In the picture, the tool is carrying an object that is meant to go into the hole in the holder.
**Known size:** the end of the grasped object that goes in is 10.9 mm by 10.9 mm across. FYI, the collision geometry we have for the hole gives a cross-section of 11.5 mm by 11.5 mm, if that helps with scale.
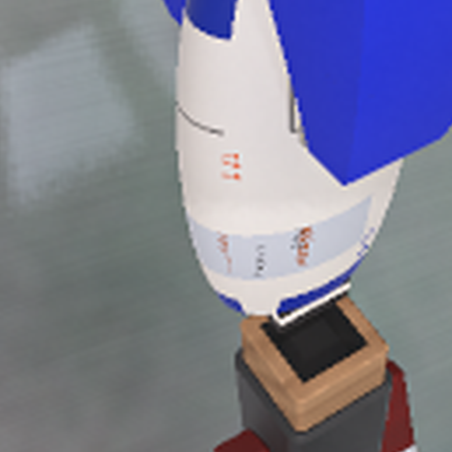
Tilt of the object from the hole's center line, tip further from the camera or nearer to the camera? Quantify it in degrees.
Nearer, 4°

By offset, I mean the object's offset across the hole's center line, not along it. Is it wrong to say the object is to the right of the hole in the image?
Yes

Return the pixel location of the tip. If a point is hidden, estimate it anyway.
(290, 303)

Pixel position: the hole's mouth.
(314, 334)

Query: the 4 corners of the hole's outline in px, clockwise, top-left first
(259, 325), (324, 287), (369, 344), (303, 384)

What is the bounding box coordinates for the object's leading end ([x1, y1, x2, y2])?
[256, 276, 323, 331]

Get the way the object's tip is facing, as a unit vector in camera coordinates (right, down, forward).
[-0.04, 0.54, 0.84]

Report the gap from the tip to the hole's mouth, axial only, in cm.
1.0 cm

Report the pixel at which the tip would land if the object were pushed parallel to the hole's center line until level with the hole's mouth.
(290, 338)

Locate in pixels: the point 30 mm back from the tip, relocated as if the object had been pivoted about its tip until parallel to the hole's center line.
(287, 165)
